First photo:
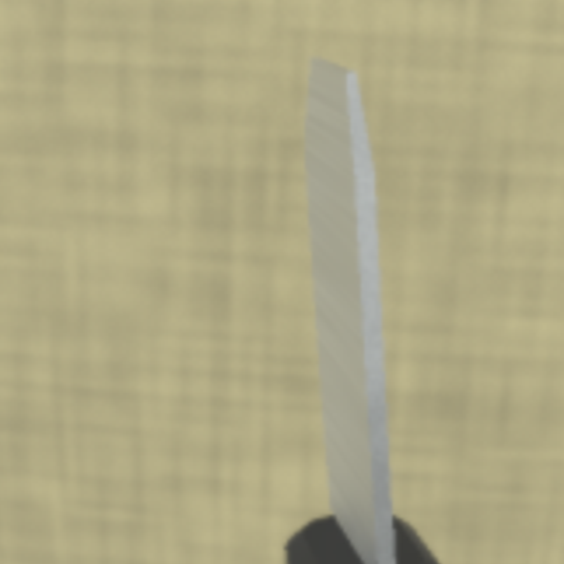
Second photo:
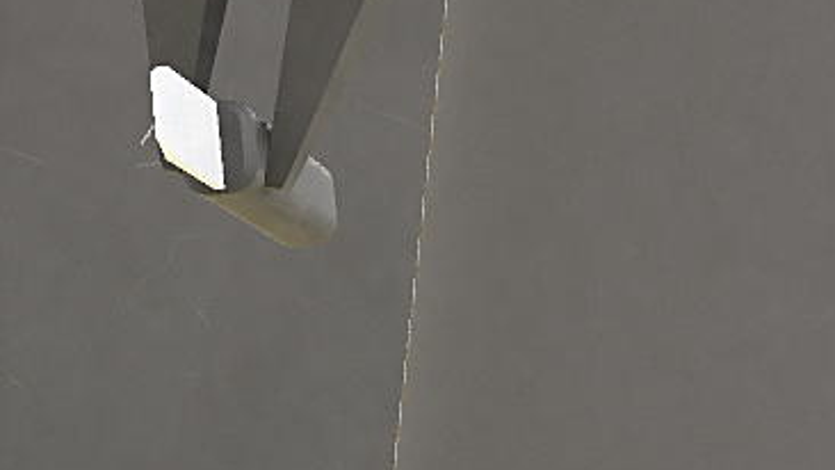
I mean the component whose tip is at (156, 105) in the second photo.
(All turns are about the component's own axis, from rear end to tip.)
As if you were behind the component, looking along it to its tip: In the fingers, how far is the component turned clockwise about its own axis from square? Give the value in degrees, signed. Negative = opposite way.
16
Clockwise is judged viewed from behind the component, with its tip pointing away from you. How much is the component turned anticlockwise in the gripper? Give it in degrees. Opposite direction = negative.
-16
